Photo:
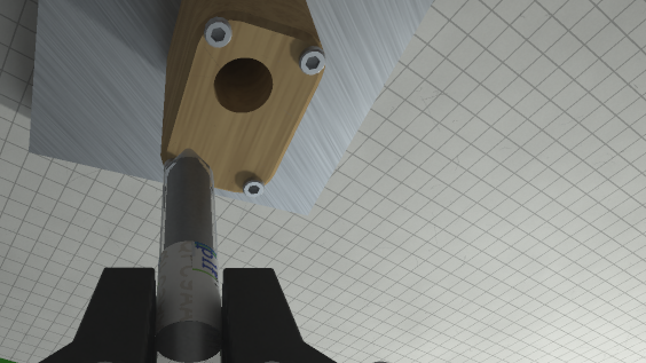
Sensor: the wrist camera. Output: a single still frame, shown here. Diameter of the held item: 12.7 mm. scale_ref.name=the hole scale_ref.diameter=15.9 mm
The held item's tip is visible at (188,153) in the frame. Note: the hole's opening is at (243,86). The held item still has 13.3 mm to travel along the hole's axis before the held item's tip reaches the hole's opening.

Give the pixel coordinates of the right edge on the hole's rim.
(272,84)

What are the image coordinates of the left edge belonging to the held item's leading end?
(182,153)

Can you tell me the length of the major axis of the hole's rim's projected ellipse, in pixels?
60

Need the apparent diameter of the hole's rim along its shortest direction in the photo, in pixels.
54

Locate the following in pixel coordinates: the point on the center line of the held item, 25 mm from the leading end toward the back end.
(188,212)

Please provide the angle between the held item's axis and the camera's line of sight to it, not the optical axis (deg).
33

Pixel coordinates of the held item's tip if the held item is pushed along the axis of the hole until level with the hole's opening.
(188,125)

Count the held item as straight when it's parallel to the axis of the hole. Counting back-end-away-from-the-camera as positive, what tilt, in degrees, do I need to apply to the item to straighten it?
2 degrees

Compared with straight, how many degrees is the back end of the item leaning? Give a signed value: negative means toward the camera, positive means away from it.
-2°

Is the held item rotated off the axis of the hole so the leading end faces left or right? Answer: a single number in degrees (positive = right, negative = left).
-1

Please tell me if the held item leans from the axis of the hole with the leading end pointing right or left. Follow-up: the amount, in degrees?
1 degree left

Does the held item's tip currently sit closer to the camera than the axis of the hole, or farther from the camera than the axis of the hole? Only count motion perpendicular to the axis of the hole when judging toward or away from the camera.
farther
